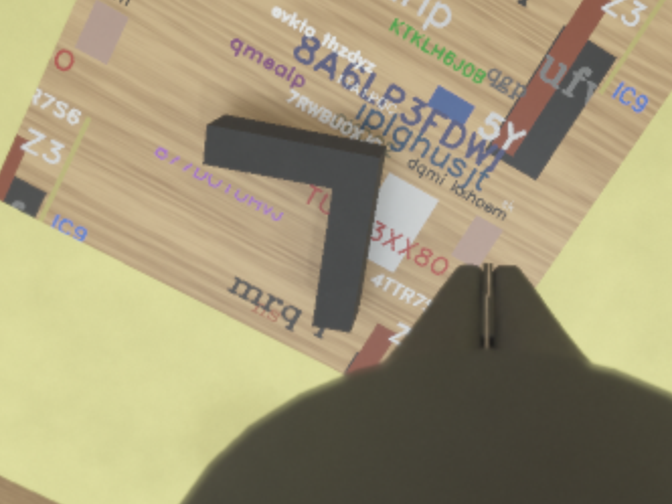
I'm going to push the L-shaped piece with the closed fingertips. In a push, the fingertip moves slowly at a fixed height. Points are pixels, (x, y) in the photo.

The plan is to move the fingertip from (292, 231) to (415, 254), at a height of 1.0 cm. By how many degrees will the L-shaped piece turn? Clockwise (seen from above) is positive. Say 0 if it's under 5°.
-32
